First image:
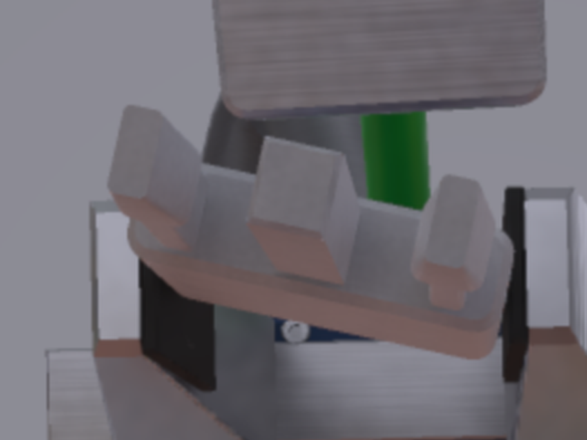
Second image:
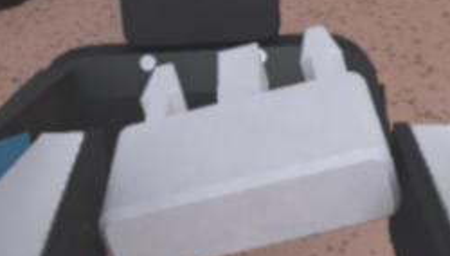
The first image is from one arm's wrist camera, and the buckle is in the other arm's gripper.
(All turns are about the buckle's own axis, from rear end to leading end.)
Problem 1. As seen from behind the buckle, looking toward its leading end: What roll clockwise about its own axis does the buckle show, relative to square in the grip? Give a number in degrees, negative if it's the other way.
-13.9
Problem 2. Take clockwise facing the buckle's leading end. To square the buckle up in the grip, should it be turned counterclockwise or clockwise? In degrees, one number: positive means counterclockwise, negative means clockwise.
13.9
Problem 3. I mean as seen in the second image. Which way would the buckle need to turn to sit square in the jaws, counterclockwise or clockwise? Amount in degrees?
13.9° clockwise
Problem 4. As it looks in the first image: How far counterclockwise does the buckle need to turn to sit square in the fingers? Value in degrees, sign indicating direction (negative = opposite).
13.9
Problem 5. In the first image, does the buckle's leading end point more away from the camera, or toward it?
toward
